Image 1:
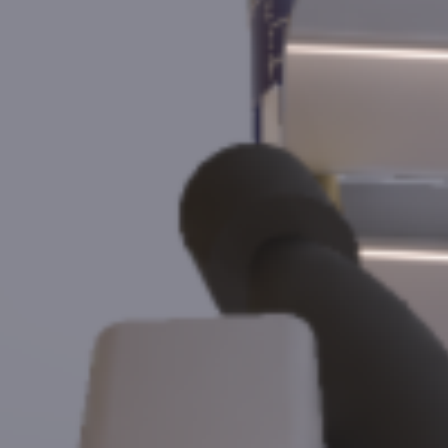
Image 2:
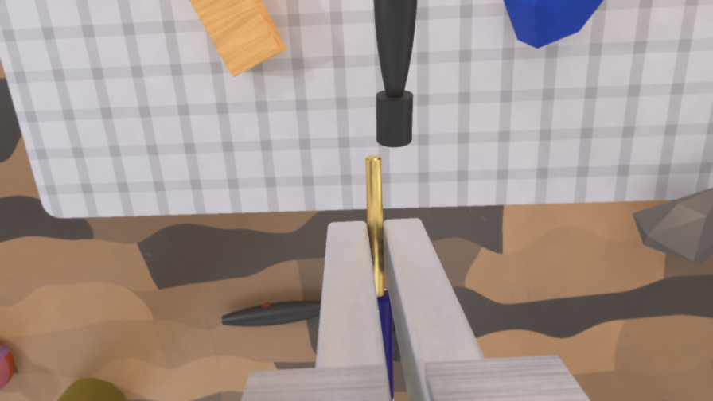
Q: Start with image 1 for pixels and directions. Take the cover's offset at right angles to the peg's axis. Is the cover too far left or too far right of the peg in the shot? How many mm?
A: Left, 5.5 mm
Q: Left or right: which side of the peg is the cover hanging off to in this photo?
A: left
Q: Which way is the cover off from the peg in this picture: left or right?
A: left
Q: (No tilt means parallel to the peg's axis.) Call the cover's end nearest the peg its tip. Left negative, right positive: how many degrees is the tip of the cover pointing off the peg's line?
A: -9°
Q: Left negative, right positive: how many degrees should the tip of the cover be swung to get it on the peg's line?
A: 9°
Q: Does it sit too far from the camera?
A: No.
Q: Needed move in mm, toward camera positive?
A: -8.0 mm
